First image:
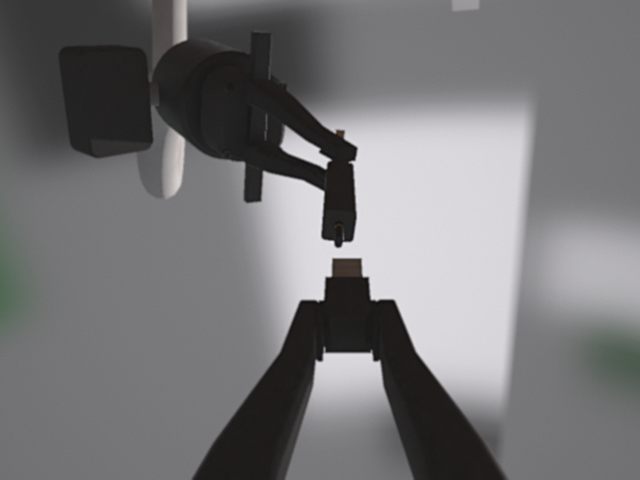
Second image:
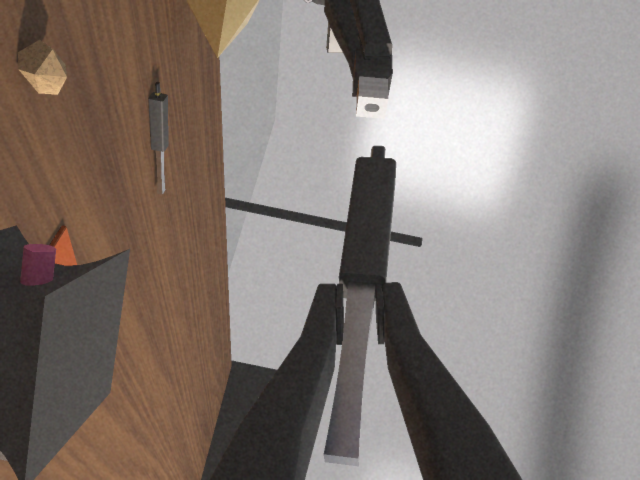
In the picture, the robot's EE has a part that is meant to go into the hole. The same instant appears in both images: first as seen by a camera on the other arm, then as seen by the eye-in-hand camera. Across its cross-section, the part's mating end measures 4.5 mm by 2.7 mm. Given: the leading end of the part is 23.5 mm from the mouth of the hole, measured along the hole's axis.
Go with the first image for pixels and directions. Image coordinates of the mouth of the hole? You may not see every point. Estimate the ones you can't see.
[347, 273]
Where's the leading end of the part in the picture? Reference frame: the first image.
[338, 242]
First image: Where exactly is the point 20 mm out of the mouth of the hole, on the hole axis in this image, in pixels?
[346, 242]
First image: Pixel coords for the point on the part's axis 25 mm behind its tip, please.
[338, 206]
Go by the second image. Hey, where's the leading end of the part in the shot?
[378, 148]
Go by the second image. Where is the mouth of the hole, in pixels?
[371, 107]
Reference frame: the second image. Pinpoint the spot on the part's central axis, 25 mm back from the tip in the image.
[371, 207]
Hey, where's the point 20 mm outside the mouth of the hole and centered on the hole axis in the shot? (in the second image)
[371, 147]
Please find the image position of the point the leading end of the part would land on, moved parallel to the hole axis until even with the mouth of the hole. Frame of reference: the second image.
[378, 102]
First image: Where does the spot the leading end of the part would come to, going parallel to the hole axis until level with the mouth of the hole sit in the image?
[338, 279]
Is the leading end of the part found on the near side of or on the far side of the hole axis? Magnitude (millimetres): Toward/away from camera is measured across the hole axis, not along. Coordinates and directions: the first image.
2 mm to the far side
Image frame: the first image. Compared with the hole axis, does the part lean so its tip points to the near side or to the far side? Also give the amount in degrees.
5° to the far side
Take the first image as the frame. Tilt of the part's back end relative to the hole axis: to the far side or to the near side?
near side
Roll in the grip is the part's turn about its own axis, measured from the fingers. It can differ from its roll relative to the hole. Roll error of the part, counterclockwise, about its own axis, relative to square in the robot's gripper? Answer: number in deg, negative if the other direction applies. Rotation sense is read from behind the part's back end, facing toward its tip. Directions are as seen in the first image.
0
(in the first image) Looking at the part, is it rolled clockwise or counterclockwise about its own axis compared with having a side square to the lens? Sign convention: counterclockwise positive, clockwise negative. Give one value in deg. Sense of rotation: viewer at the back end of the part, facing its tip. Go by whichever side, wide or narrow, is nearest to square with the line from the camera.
6
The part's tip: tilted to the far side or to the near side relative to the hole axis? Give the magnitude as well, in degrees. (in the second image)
1° to the far side
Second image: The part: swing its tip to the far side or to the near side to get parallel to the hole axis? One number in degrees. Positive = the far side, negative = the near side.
-1
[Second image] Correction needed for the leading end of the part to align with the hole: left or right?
left
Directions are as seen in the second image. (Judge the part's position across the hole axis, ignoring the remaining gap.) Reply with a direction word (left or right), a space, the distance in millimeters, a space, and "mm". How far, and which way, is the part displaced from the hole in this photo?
right 2 mm
